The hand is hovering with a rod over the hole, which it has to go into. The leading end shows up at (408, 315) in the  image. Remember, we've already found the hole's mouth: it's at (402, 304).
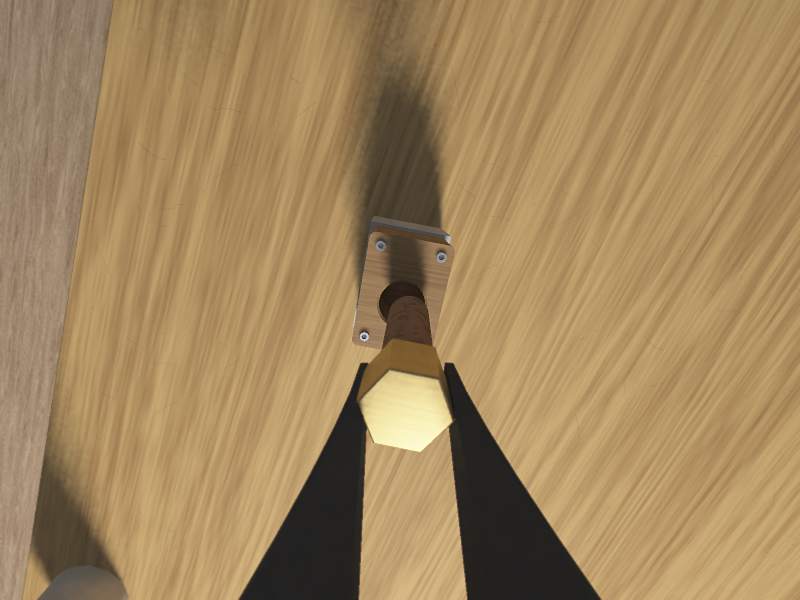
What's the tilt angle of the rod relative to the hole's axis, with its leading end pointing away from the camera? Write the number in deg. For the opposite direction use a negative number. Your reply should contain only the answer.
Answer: 1
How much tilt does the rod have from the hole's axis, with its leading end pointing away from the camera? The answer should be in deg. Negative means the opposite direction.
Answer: 1
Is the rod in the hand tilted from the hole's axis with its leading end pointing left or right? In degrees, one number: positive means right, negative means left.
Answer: 3
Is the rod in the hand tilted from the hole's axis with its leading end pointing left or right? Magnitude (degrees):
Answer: right, 3°
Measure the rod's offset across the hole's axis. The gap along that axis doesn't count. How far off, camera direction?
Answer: 2 mm too far from the camera.
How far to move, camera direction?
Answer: 2 mm toward the camera.
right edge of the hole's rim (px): (425, 301)
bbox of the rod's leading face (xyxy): [388, 295, 428, 333]
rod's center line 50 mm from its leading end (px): (407, 363)
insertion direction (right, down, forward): [0.00, -0.29, 0.96]
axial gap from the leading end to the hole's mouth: 9 mm
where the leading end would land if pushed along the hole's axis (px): (407, 309)
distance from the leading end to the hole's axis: 3 mm
